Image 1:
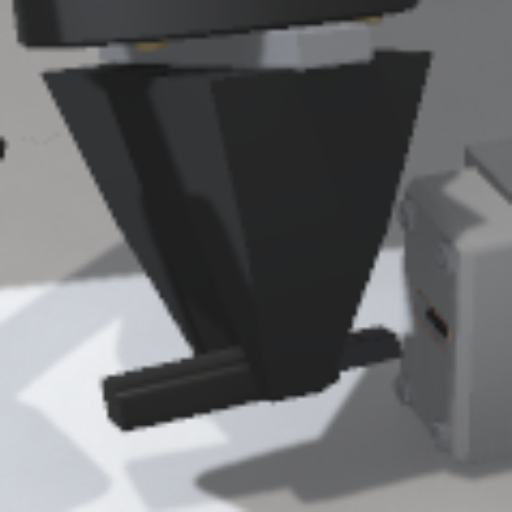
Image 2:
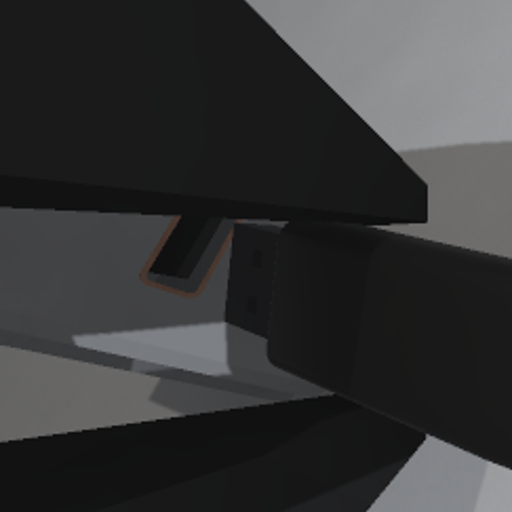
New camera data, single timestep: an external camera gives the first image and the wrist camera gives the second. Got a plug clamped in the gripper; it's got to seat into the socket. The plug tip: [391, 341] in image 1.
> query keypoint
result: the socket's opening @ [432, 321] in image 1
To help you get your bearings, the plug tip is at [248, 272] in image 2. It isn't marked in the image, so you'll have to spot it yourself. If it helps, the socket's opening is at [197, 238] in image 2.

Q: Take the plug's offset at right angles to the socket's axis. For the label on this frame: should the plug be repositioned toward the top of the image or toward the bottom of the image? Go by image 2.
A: Top
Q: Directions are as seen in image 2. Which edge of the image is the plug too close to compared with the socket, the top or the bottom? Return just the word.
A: bottom
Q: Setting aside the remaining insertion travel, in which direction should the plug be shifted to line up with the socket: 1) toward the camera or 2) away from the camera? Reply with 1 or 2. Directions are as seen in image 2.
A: 1
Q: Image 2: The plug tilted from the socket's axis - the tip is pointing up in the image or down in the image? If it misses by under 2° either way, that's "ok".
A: Up
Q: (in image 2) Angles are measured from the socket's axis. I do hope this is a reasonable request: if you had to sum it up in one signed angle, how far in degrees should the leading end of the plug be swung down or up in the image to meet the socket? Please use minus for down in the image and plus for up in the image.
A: -6°
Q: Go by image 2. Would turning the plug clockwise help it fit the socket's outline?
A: Yes.
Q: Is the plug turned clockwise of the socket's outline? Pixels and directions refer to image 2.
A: No.
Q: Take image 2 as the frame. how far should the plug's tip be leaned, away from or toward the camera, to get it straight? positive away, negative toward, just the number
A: +3°
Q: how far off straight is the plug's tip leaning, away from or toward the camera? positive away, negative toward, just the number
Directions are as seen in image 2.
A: -3°
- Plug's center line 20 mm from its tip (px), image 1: [281, 366]
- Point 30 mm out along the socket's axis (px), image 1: [270, 354]
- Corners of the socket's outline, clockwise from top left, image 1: [418, 291], [447, 326], [446, 351], [417, 317]
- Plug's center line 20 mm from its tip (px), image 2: [353, 306]
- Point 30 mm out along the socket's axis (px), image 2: [343, 252]
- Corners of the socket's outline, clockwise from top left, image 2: [201, 182], [245, 203], [194, 295], [143, 278]
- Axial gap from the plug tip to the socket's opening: 6.7 mm
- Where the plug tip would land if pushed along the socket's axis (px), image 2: [221, 268]
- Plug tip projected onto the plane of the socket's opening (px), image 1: [426, 333]
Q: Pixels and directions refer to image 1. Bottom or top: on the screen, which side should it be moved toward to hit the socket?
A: top
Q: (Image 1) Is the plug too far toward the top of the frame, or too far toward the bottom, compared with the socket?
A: Too far toward the bottom
